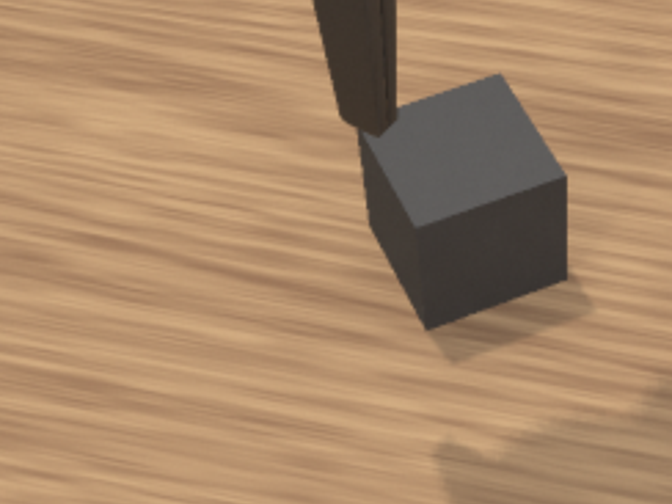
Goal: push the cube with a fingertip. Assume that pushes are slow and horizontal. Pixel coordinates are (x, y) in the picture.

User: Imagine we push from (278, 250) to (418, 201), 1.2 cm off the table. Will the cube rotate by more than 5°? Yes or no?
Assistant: Yes
